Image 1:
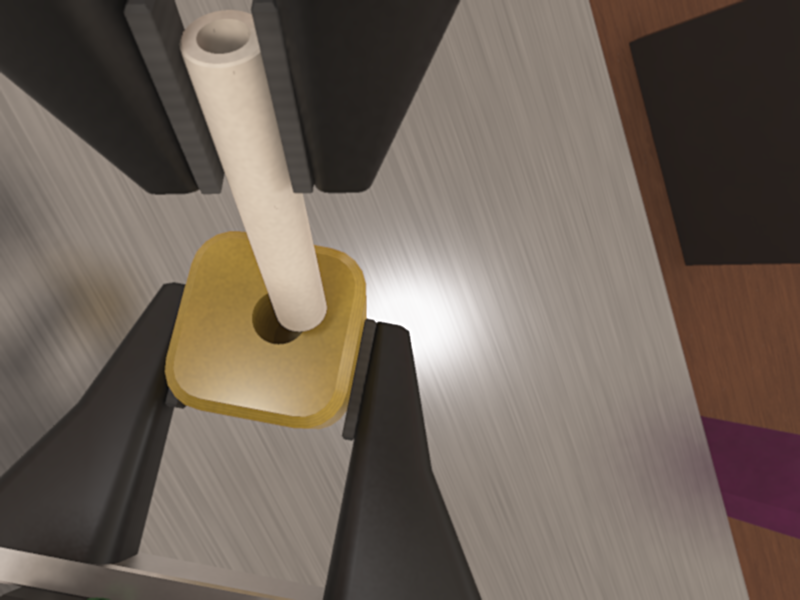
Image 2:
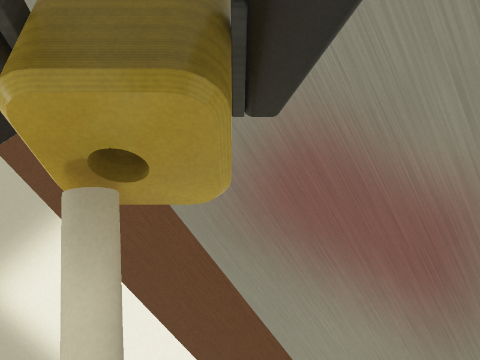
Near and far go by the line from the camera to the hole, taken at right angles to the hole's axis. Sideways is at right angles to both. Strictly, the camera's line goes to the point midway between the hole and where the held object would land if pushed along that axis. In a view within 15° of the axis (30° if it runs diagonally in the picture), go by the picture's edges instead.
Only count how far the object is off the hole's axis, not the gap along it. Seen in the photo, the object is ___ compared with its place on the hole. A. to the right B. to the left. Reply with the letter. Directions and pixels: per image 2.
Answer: B
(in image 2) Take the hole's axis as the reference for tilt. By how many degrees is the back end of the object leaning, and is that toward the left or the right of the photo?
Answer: 12°, toward the right.
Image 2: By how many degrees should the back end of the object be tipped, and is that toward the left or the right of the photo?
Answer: 12°, toward the left.
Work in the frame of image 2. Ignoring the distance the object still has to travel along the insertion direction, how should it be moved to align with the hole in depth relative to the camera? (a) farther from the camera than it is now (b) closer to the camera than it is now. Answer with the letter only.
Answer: b
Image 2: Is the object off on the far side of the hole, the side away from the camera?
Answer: Yes
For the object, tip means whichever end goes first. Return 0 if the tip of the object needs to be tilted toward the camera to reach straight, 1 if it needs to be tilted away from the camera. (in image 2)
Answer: 1
